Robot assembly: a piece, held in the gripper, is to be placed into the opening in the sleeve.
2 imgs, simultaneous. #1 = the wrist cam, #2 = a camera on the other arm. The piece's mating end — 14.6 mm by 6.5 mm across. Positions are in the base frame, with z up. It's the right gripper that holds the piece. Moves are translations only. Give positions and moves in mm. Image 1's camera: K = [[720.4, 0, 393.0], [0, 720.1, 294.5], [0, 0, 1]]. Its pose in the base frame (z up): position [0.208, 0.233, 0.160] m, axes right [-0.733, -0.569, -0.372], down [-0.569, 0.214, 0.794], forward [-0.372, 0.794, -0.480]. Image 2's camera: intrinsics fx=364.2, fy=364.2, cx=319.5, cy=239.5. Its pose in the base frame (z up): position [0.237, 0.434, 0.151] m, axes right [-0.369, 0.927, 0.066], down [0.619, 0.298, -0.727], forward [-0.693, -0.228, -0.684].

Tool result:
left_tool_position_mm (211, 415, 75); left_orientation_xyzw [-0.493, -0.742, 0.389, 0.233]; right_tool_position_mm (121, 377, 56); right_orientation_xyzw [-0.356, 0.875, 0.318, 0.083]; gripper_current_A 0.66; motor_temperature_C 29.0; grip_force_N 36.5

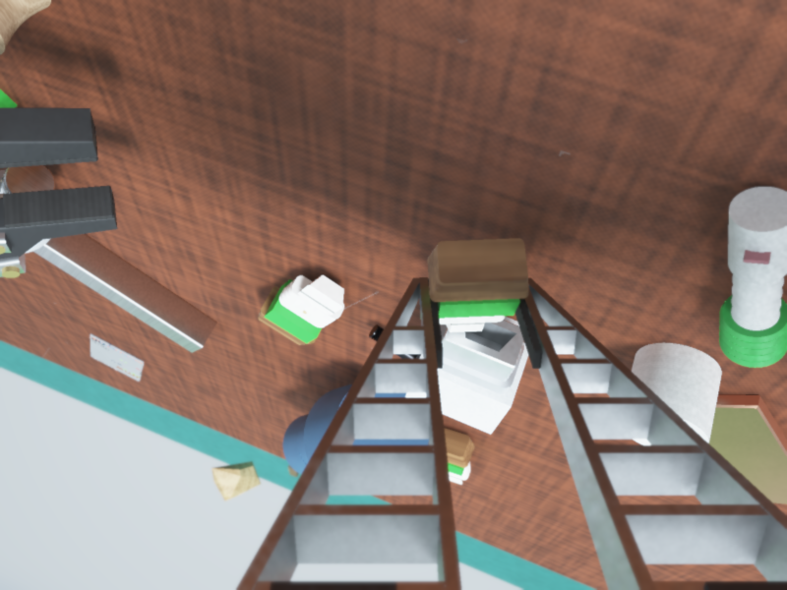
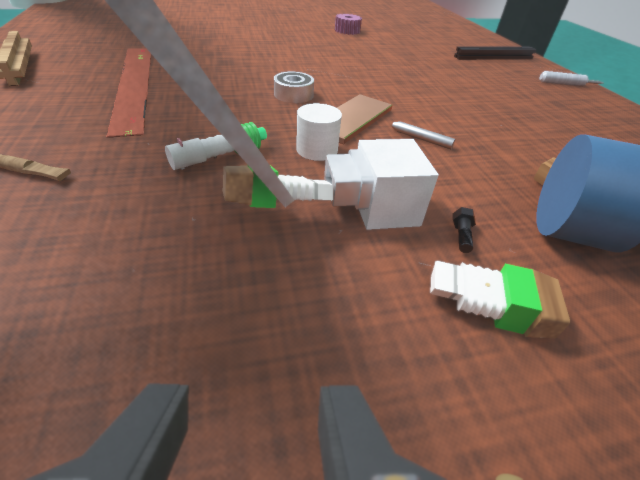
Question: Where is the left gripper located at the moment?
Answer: (211, 415, 75)
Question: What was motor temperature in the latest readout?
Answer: 29.0 C
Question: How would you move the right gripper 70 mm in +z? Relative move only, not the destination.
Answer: (0, 0, 70)
